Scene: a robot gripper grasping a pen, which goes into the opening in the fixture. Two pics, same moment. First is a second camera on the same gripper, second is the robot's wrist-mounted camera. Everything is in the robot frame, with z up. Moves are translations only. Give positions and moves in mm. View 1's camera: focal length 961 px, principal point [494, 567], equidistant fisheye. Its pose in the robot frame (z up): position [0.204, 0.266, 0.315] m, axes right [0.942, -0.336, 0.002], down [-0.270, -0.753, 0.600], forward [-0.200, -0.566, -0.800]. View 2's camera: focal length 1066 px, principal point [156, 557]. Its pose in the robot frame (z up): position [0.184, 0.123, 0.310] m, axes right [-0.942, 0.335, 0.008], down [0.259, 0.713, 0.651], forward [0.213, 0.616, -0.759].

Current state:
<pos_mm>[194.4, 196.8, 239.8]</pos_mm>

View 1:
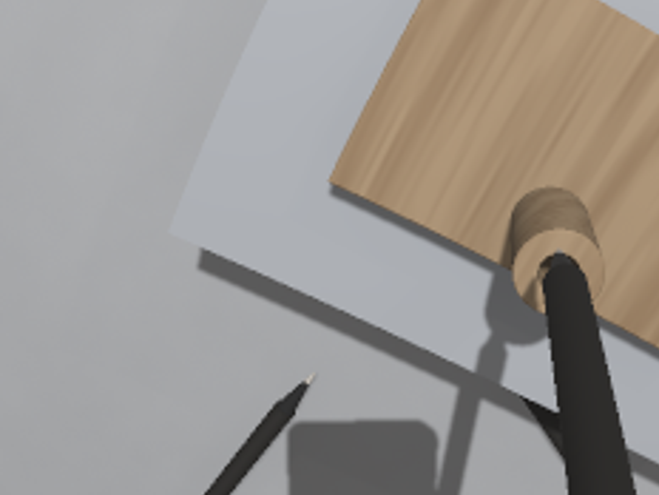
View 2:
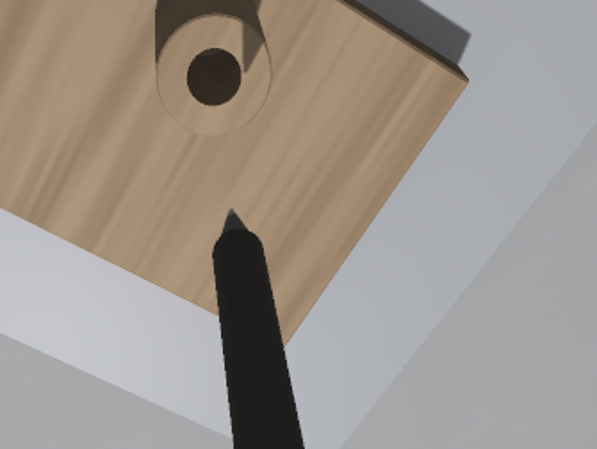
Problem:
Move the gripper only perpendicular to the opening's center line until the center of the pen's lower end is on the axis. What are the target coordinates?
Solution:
[191.5, 181.8, 239.8]
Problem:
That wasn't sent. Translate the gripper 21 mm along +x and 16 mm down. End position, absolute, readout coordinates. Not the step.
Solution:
[215.4, 196.8, 223.8]
